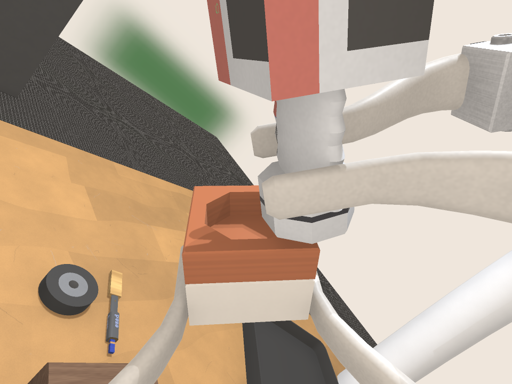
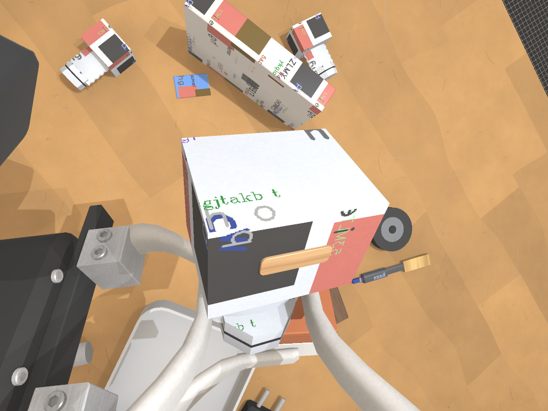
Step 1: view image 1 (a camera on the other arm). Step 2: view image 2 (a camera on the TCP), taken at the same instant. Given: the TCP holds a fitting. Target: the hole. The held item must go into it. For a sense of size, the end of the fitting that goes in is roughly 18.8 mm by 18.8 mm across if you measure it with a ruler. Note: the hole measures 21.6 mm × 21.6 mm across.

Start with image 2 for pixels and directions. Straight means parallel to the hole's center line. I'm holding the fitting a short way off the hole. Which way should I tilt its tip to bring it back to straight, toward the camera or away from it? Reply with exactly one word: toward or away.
away
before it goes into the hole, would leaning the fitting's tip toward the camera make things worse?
yes
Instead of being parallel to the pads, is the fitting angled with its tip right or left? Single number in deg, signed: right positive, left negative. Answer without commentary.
-4
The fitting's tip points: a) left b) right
a
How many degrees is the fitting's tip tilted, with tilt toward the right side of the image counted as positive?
-2°
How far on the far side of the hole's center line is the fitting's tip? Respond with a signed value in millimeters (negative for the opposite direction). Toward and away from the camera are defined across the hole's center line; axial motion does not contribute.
-14.6
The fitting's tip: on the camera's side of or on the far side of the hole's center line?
camera's side
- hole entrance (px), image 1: [248, 212]
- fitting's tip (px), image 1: [307, 217]
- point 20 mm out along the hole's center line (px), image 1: [250, 138]
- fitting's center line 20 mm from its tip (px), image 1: [304, 130]
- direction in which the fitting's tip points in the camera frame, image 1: [0.10, 0.89, 0.45]
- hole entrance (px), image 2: [283, 286]
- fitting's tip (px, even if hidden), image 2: [253, 320]
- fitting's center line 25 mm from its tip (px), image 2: [262, 266]
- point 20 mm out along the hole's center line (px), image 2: [290, 253]
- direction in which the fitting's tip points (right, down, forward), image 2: [-0.13, 0.74, 0.66]
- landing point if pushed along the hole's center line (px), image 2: [252, 327]
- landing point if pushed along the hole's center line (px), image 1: [305, 236]
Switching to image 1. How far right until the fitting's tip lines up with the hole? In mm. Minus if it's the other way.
-14.3
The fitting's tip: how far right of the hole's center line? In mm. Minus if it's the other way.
14.3
